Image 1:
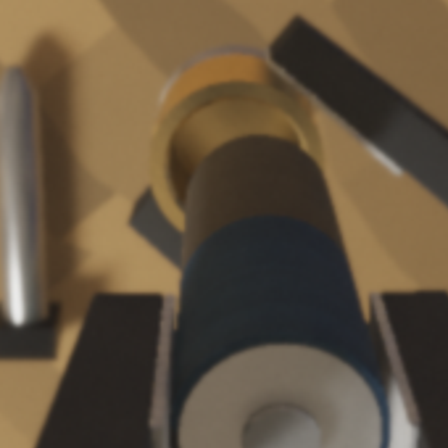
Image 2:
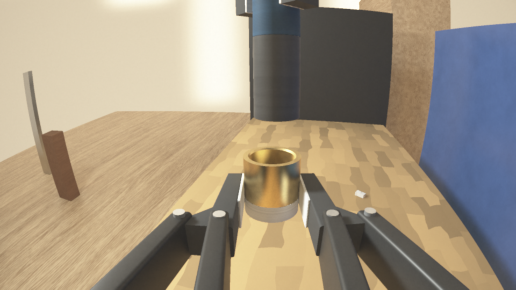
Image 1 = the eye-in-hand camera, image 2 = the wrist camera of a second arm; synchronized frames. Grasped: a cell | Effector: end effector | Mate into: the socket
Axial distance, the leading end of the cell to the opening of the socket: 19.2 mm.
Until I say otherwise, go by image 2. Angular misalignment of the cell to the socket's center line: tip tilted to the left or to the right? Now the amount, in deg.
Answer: 0 deg

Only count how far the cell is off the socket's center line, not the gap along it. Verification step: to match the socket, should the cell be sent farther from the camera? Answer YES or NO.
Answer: YES

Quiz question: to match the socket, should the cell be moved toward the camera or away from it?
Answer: Away from it

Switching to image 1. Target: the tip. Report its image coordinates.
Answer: (258, 203)

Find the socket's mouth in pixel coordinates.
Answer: (237, 166)

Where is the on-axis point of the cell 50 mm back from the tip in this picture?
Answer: (272, 347)

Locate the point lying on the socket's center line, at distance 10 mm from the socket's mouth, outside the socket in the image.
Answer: (238, 185)

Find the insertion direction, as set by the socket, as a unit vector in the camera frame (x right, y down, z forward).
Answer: [0.01, -0.28, 0.96]

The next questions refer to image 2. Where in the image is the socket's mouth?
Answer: (272, 155)

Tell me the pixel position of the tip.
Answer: (276, 117)

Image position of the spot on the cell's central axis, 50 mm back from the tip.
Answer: (276, 8)

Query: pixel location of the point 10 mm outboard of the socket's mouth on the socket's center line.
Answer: (272, 135)

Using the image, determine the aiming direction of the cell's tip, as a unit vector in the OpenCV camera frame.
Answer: [0.01, 0.95, 0.31]

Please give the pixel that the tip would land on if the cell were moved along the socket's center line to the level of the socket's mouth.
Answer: (276, 156)

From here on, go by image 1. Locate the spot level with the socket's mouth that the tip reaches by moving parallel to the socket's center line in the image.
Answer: (254, 166)
